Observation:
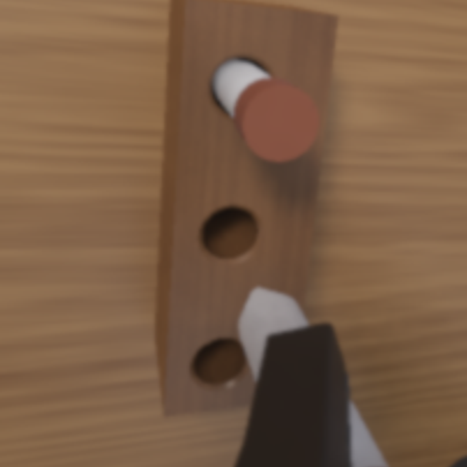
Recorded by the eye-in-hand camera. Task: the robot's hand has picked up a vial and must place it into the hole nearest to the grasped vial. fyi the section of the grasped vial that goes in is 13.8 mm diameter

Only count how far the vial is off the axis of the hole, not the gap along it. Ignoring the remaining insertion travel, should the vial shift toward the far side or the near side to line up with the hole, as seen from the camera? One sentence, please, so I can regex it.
It should shift toward the far side.
